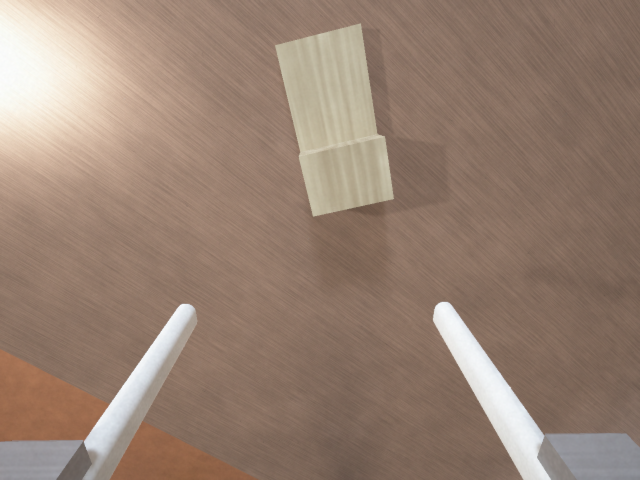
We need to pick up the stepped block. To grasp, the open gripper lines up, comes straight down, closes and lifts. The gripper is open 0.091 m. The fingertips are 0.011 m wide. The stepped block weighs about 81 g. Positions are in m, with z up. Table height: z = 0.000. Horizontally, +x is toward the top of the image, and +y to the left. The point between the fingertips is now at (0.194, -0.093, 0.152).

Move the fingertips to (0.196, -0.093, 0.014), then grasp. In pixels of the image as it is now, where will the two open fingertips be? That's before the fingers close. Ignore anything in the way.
(257, 210) and (374, 209)

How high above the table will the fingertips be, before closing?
0.014 m

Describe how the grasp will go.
It slips out as the fingers close.
